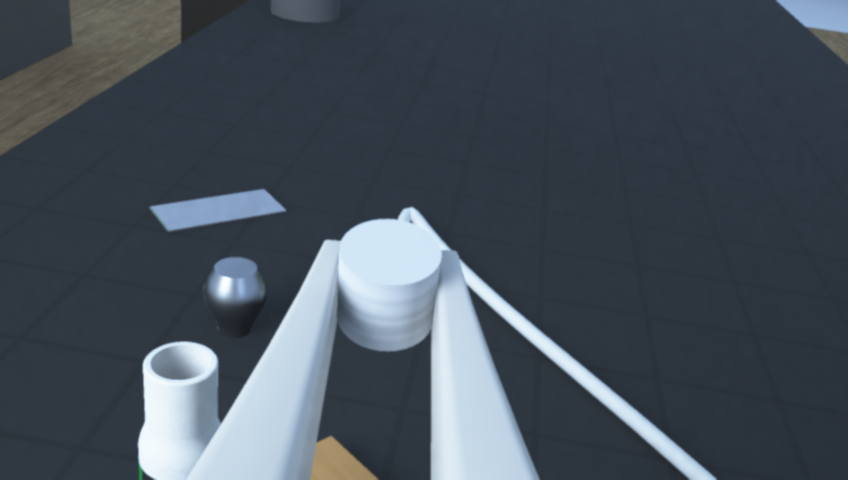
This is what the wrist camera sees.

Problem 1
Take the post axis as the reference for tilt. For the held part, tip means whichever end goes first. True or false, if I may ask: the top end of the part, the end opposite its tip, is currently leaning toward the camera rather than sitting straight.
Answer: True
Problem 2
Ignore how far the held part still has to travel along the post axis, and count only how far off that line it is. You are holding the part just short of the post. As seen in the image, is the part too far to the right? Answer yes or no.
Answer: Yes
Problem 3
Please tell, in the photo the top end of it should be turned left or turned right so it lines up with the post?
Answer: right
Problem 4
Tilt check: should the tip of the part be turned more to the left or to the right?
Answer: left
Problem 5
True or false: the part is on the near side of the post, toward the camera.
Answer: True
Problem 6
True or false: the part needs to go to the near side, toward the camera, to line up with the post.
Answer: False
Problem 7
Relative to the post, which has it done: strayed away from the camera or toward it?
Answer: toward
